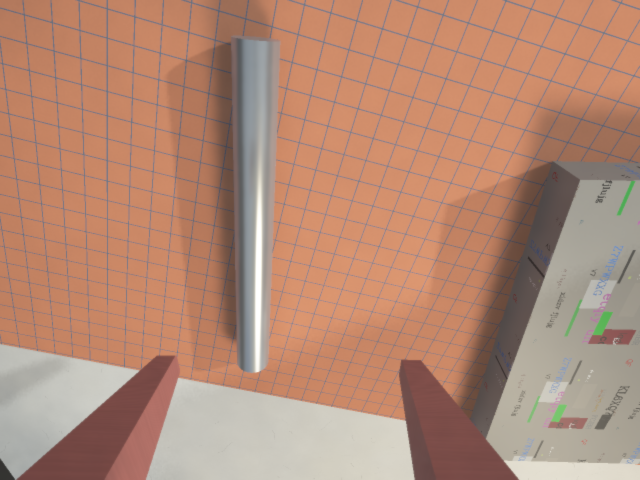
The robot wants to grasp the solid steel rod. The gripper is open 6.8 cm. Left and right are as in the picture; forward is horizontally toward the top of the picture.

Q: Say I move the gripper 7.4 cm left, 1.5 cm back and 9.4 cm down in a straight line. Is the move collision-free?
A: No
